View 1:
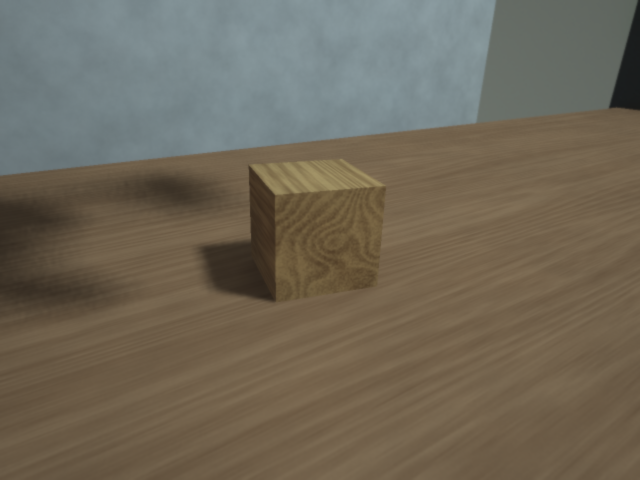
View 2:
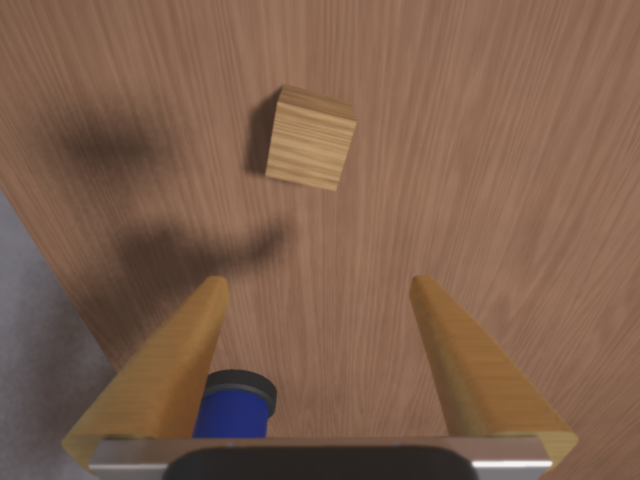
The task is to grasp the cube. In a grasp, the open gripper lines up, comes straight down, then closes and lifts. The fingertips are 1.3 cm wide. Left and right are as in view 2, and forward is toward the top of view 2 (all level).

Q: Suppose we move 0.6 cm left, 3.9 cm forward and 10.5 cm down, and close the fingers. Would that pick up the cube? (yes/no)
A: yes

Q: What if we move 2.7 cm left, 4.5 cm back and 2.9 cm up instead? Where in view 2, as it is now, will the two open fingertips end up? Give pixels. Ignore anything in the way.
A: (161, 424) and (340, 423)

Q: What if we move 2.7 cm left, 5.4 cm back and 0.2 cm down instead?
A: (190, 366) and (336, 365)

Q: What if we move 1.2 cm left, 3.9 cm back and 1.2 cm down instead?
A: (220, 329) and (366, 328)

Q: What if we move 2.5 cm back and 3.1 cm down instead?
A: (249, 280) and (389, 279)

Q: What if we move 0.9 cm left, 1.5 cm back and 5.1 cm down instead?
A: (236, 241) and (368, 240)

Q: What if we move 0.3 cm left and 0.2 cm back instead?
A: (220, 291) and (401, 290)

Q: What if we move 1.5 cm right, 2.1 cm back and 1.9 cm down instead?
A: (275, 292) and (426, 291)

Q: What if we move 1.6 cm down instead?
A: (236, 260) and (402, 259)
